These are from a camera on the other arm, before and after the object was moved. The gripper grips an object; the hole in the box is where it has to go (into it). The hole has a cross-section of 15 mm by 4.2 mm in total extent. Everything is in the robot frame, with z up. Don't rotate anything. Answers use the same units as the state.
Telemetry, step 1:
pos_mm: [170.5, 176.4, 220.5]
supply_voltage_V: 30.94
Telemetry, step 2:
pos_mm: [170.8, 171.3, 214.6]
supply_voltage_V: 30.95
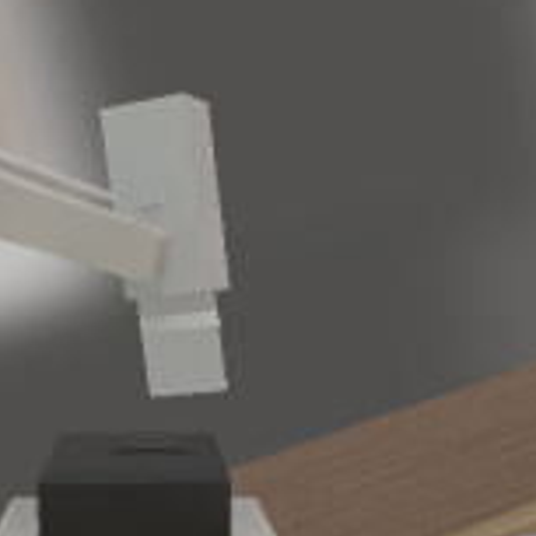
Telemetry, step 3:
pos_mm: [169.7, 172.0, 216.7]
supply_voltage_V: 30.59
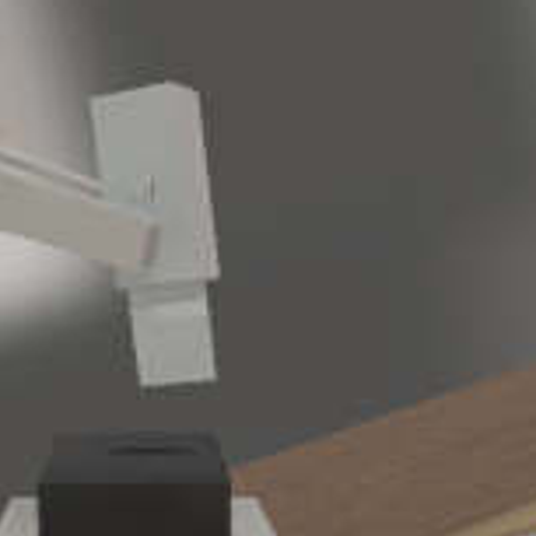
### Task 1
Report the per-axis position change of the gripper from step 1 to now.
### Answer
[-0.8, -4.4, -3.8]
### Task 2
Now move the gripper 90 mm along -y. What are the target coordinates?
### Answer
[169.7, 82.0, 216.7]
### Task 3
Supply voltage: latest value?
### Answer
30.59 V
